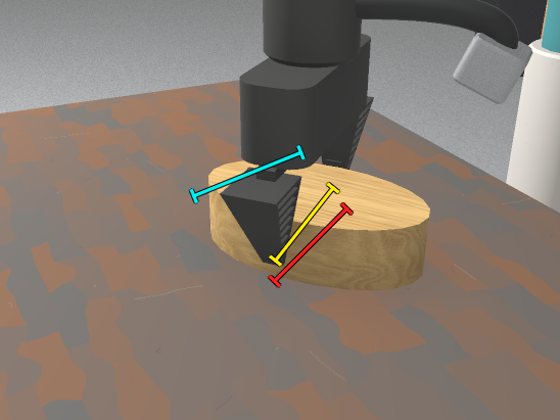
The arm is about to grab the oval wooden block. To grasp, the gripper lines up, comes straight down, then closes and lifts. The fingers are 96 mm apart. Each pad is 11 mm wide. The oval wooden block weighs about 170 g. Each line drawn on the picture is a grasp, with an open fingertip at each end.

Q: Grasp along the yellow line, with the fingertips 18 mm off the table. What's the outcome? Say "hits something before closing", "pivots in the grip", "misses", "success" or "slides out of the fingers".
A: success
